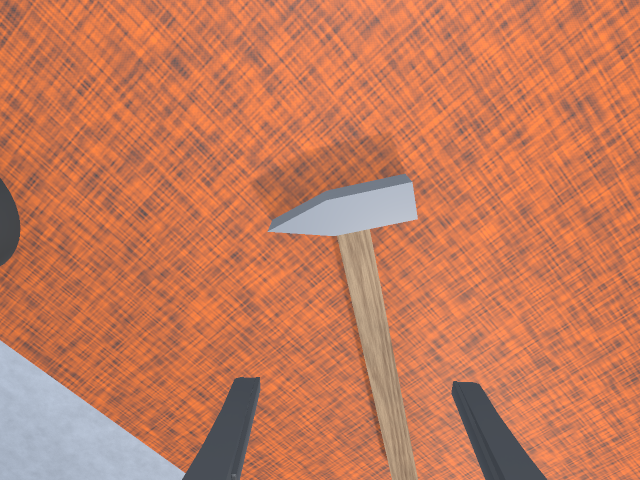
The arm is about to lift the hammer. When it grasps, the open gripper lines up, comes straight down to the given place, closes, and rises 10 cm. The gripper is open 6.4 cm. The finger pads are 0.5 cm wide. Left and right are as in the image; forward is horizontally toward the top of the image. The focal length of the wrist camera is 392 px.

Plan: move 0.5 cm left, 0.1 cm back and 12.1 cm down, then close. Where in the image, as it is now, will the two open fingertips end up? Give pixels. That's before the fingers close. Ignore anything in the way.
(285, 246) and (387, 248)

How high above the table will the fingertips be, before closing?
0.5 cm

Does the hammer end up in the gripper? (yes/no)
yes
